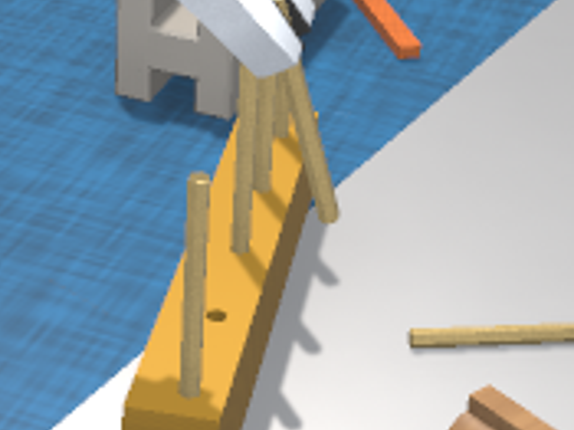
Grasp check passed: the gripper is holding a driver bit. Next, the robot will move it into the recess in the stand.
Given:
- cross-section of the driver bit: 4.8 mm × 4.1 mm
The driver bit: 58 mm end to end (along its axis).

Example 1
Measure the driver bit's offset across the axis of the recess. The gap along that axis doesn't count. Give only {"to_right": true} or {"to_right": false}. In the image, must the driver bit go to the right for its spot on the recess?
{"to_right": false}
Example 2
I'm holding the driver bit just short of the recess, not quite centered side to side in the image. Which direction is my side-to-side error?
Rightward.
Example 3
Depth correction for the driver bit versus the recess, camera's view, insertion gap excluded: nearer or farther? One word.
farther
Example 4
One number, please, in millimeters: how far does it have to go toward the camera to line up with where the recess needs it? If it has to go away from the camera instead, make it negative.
-4 mm
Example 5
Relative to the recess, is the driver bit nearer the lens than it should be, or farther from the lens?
Nearer
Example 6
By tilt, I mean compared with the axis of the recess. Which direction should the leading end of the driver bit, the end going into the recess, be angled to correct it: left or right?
left
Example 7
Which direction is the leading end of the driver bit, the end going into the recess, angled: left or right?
right
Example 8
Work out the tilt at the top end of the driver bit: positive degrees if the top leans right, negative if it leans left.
-15°
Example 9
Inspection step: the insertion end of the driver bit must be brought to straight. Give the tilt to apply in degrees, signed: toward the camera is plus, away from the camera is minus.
7°
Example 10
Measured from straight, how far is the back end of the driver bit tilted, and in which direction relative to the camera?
7°, toward the camera
